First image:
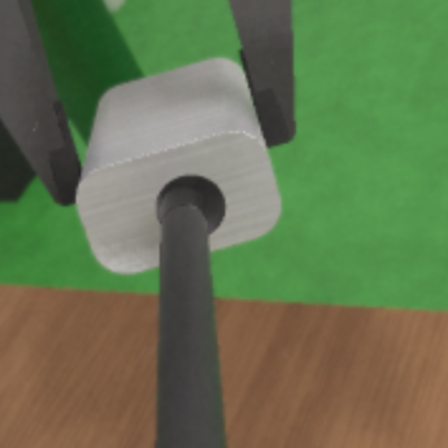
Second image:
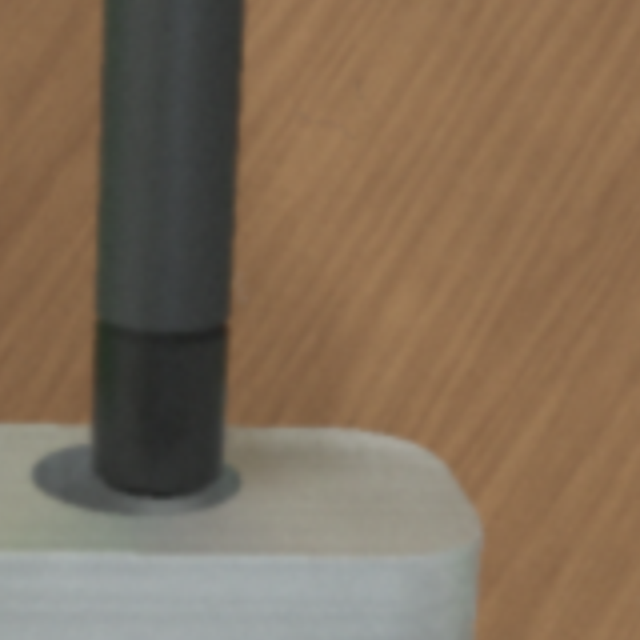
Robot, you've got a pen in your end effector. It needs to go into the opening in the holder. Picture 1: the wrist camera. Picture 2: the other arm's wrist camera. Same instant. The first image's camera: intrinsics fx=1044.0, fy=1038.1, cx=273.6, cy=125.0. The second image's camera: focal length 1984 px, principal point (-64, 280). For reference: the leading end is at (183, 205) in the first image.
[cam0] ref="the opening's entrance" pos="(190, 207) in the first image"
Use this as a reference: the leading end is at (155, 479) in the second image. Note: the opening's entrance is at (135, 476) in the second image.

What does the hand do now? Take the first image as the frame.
It's lined up and straight, so guide it straight in.

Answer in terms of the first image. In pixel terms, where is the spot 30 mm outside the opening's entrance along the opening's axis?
(193, 262)

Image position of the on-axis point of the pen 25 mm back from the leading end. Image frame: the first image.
(184, 250)

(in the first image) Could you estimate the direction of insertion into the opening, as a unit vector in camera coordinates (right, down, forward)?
[-0.09, -0.28, 0.95]

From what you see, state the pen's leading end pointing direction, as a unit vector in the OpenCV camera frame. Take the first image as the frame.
[-0.09, -0.28, 0.95]

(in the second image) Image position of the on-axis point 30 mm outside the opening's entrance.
(149, 77)

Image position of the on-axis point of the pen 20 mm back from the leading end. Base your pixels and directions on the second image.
(165, 216)

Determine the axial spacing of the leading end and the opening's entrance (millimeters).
0.2

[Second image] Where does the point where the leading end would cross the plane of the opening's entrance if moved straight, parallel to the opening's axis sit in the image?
(155, 481)

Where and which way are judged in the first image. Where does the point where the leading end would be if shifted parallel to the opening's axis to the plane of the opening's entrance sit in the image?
(183, 205)
